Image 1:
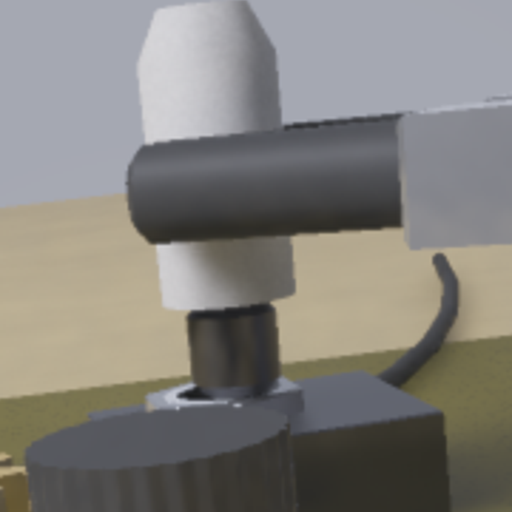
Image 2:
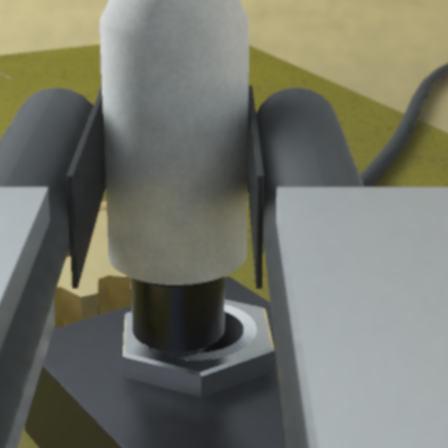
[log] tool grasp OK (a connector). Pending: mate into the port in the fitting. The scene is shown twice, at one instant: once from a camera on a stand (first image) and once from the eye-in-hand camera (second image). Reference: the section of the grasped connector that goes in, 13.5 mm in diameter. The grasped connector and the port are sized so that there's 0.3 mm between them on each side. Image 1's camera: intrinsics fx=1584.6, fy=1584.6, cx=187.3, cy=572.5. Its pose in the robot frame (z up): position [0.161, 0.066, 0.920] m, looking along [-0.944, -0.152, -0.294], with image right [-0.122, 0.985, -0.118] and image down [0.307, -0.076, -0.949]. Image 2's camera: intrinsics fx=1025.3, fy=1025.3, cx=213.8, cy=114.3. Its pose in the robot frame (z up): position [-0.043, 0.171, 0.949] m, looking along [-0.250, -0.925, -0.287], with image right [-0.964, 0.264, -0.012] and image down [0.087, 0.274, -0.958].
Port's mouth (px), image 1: (222, 390)
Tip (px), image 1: (238, 392)
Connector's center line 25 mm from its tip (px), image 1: (222, 222)
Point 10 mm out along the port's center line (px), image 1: (214, 325)
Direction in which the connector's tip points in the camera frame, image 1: [0.10, 0.95, 0.29]
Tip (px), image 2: (178, 340)
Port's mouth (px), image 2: (197, 329)
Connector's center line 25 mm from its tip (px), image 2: (176, 180)
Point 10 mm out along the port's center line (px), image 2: (195, 268)
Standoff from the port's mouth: 0 mm
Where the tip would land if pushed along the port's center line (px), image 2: (178, 341)
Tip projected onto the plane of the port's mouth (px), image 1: (238, 393)
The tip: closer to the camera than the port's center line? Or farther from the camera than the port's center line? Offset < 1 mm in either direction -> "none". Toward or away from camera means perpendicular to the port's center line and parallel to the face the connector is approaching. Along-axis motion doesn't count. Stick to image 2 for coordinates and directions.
Closer
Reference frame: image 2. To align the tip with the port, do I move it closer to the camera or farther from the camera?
Farther
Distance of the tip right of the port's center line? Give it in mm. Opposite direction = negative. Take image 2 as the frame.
-3
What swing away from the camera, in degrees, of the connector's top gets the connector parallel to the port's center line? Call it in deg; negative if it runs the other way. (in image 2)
+1
